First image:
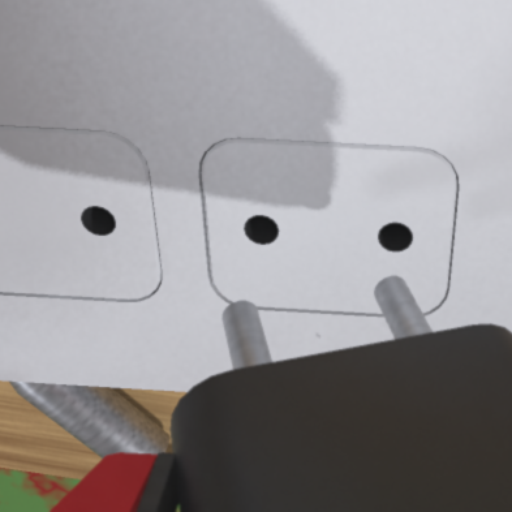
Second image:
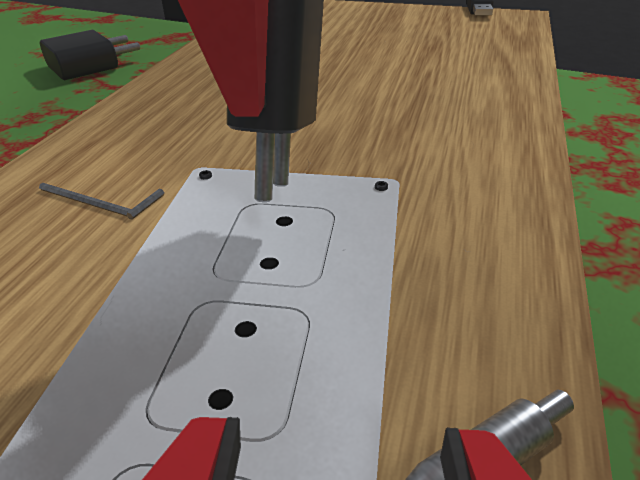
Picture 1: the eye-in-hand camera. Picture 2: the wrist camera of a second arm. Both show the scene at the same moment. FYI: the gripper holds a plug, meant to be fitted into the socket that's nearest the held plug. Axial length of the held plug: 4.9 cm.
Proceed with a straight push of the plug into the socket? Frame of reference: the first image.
Not yet. Tilt the plug's tail end 21 deg left, pivoting on its tip. Then guide it straight in.
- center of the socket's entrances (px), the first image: x=328, y=233
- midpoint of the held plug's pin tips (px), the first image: x=316, y=299
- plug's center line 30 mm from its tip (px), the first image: x=392, y=497
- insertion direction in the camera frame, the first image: [0.05, -0.49, 0.87]
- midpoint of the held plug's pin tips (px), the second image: x=272, y=192
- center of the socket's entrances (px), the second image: x=277, y=241
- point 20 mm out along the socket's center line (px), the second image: x=271, y=178
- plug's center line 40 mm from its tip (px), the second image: x=279, y=25
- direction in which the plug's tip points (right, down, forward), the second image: [-0.07, 0.95, 0.30]
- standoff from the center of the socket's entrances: 16 mm
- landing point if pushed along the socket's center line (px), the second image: x=276, y=240
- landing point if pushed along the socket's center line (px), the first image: x=329, y=232

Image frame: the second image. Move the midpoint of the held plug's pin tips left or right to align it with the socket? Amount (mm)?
0 mm
